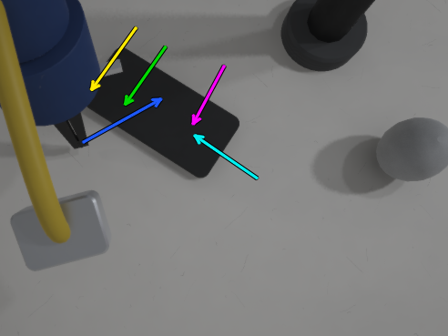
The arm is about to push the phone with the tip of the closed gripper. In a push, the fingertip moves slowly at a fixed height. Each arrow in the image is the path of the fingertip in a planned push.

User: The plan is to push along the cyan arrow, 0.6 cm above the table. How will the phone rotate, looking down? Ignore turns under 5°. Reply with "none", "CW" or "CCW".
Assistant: none
